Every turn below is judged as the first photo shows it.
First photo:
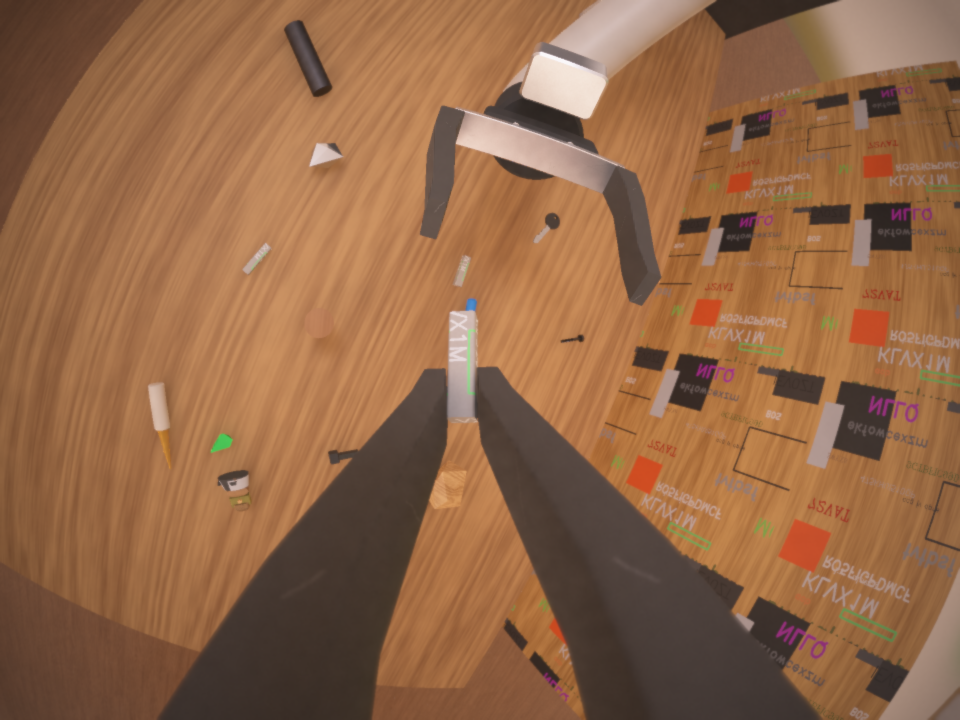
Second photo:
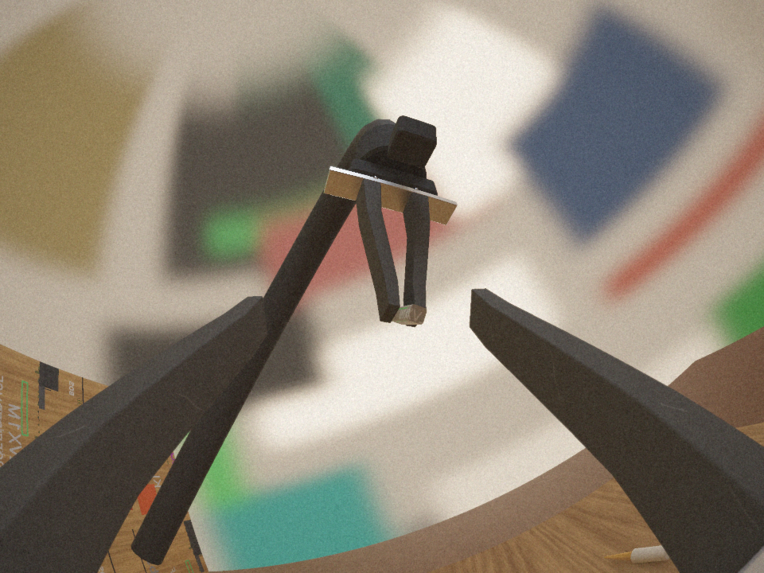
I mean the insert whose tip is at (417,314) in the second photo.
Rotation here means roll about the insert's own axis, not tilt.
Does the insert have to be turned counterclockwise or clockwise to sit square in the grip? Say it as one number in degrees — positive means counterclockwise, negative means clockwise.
-9
